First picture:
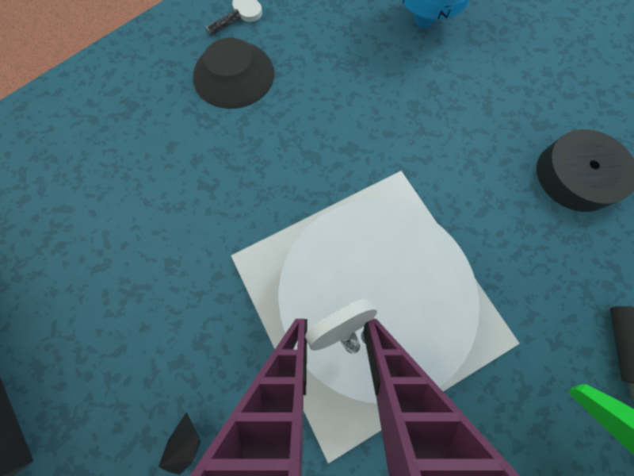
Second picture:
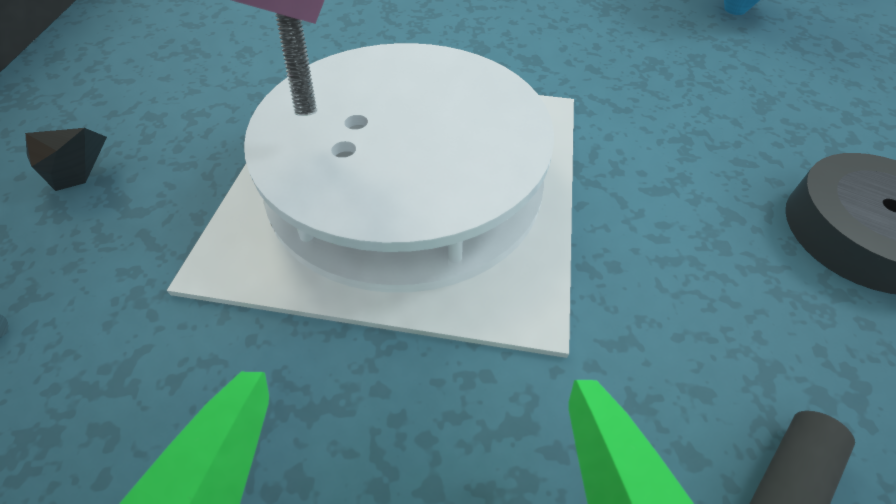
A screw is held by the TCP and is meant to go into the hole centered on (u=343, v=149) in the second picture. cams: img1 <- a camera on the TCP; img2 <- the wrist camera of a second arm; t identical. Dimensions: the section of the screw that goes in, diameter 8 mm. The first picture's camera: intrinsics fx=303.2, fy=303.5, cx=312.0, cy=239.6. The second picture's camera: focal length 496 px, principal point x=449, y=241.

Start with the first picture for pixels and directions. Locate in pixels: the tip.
x=352, y=345
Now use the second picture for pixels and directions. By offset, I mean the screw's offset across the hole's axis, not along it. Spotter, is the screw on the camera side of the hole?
No
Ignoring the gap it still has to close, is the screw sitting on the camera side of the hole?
No
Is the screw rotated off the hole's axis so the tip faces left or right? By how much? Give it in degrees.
3 degrees left
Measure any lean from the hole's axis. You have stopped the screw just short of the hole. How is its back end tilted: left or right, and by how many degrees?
Right, 3°
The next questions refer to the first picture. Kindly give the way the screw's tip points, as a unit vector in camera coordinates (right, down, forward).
[0.21, 0.48, 0.85]
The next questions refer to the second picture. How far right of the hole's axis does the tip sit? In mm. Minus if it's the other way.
-10
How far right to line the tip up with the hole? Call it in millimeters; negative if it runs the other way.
+10
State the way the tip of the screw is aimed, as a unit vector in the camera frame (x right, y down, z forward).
[0.02, 0.84, 0.55]
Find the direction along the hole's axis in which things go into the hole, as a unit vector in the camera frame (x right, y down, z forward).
[-0.01, 0.63, 0.78]
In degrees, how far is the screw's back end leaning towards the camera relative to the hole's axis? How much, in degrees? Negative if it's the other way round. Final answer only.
-18
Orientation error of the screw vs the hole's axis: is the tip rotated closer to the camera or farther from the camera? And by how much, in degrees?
18 degrees closer
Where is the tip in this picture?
x=306, y=112
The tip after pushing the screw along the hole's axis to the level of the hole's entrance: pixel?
x=313, y=143
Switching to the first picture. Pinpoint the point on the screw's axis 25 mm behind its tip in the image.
x=346, y=335
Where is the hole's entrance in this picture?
x=368, y=336
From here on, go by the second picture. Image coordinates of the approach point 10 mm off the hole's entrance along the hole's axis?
x=339, y=126
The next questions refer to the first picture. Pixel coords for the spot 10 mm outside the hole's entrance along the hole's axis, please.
x=372, y=336
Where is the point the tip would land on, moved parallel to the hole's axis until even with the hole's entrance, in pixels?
x=349, y=344
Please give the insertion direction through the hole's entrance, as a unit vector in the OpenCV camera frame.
[0.00, 0.28, 0.96]
